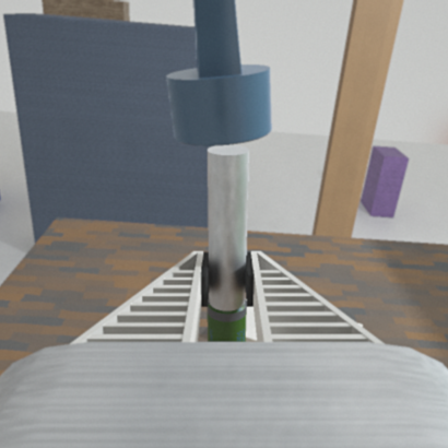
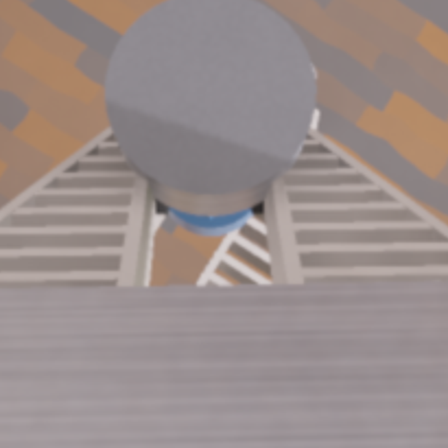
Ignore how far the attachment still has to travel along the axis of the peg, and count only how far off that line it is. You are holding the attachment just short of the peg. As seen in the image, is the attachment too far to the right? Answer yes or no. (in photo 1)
No

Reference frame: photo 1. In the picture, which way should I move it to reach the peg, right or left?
right

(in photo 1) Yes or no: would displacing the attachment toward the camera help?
No

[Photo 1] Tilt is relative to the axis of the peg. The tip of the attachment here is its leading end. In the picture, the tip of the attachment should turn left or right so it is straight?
left
